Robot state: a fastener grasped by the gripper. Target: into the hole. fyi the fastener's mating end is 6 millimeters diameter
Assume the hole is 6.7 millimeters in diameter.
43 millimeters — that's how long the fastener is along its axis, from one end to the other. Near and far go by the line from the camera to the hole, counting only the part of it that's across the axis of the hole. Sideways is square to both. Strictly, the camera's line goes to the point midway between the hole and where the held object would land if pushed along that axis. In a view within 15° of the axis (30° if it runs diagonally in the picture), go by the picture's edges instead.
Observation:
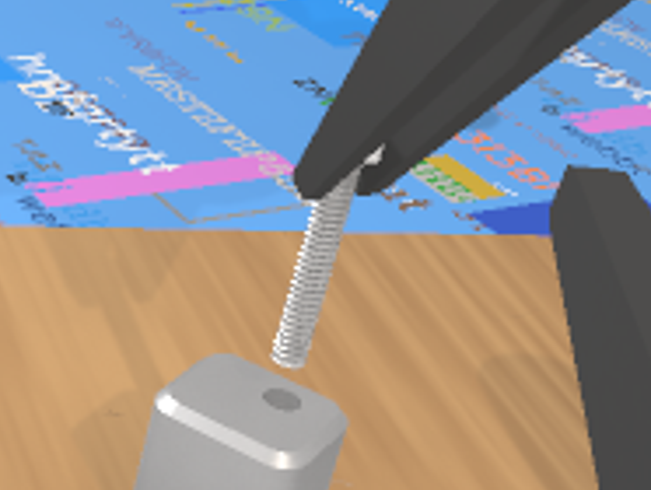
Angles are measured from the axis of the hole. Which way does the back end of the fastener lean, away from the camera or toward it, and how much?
Away from the camera, 6 degrees.
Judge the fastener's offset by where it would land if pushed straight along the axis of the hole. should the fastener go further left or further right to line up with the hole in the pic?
further right
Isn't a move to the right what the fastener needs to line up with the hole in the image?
Yes
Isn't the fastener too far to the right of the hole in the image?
No
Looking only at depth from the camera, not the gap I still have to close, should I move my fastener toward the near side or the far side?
Toward the far side.
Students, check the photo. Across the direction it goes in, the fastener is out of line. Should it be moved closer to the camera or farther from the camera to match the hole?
Farther
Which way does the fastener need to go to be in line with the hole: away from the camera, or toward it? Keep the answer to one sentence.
It needs to go away from the camera.
